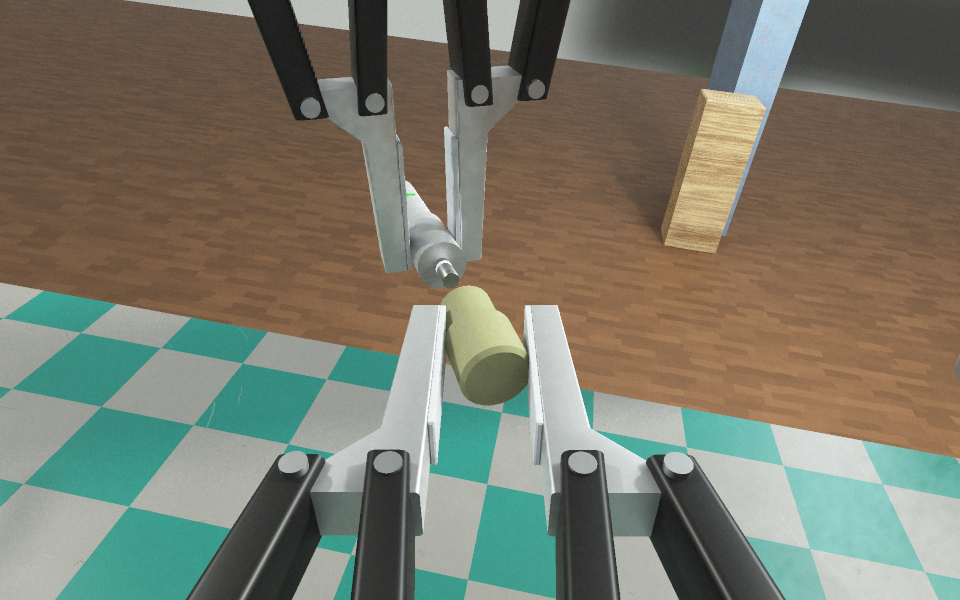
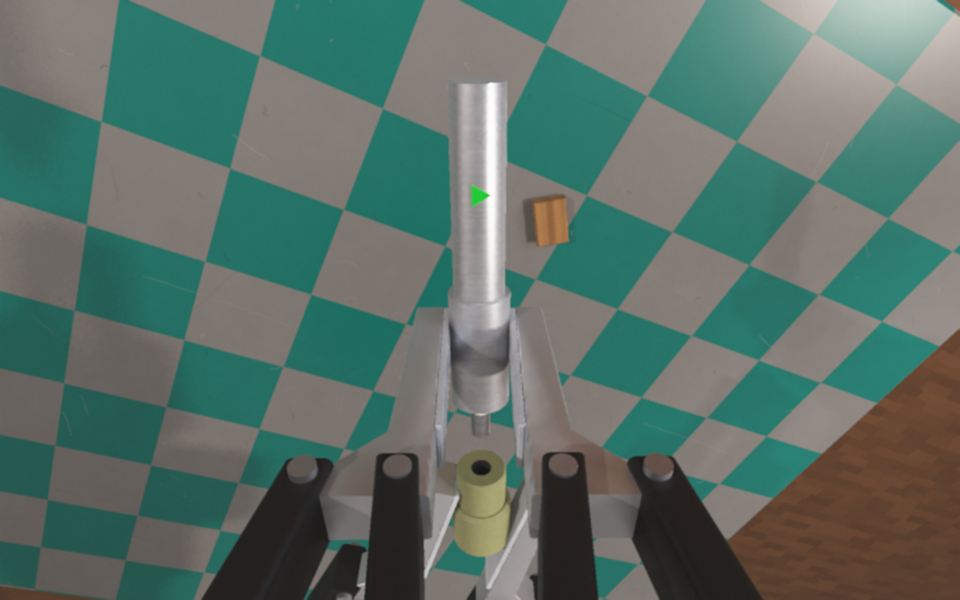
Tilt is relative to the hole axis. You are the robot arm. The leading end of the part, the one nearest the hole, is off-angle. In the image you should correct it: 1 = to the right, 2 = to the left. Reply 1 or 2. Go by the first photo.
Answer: 2

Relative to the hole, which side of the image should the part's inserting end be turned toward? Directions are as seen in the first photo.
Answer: Left

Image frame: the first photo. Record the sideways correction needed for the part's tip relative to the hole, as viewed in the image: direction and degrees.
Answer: Left, 3°

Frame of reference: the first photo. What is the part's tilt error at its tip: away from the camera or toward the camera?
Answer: The tip is off by 7° toward the camera.
